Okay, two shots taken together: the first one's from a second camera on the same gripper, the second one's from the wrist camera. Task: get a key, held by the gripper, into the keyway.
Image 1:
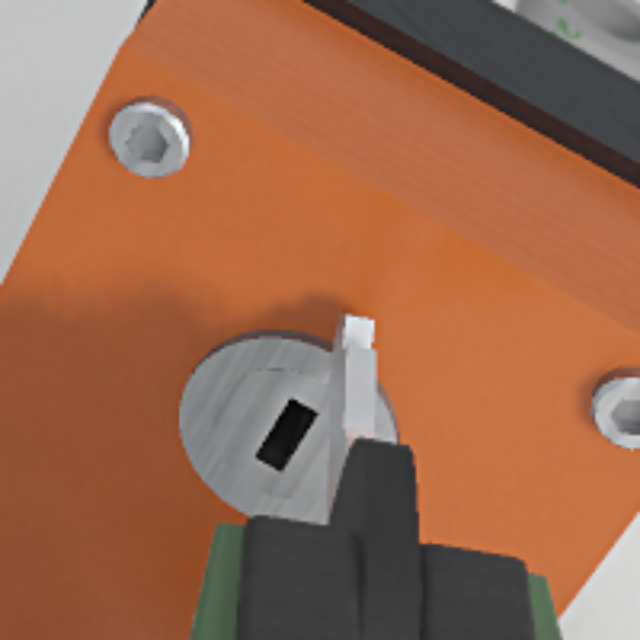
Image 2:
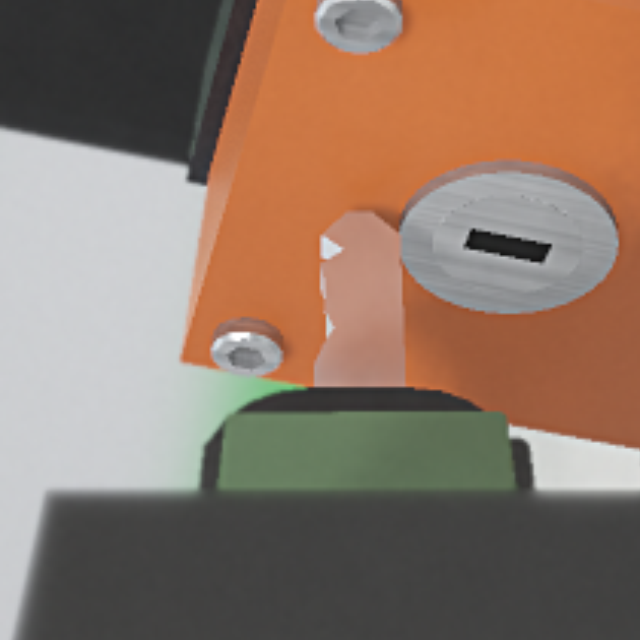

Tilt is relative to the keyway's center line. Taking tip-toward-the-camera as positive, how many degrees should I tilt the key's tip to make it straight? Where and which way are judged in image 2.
12 degrees
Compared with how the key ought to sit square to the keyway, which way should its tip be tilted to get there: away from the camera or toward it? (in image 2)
Toward it
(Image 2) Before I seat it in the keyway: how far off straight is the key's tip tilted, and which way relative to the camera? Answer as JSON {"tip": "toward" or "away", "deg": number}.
{"tip": "away", "deg": 12}
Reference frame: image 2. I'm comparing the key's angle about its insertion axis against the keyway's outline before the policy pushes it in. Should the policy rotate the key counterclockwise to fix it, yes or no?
No.
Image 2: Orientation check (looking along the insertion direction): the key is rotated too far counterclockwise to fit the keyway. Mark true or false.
True
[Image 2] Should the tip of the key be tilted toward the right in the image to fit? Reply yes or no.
yes
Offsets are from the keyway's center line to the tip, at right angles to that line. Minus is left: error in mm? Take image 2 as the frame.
-12.4 mm
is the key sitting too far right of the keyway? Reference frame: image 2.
no
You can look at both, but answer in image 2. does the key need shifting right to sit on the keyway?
yes
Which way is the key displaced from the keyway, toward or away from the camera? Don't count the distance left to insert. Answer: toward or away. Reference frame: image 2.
toward
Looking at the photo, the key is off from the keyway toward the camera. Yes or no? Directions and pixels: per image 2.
Yes
